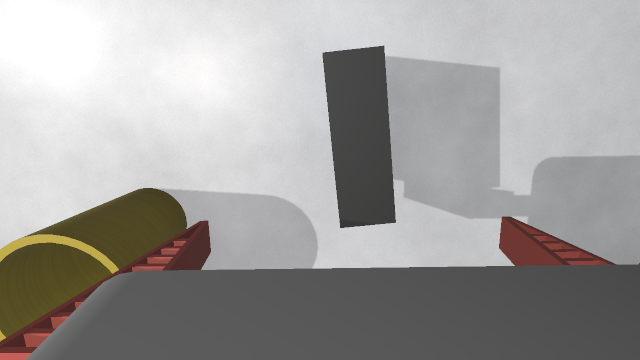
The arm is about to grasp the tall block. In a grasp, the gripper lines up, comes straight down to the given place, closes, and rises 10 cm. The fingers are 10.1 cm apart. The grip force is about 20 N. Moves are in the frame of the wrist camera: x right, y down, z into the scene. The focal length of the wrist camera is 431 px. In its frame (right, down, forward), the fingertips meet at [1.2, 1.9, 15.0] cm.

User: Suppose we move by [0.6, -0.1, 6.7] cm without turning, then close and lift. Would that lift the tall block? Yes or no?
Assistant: No

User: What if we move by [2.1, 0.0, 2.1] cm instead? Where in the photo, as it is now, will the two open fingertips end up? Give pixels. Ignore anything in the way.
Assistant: [276, 229] and [532, 226]

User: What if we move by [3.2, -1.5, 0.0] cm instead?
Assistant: [300, 192] and [591, 188]

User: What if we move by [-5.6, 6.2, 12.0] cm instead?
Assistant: [168, 309] and [329, 307]
